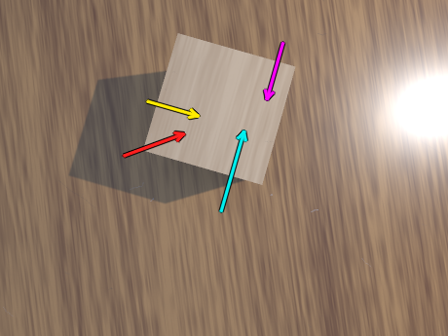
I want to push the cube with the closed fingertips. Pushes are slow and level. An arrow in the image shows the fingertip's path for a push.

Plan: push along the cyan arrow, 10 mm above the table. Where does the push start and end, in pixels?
From [221, 211] to [244, 131]

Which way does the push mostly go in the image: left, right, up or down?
up

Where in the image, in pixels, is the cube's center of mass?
[219, 116]

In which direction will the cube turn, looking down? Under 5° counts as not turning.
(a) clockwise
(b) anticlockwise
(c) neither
b
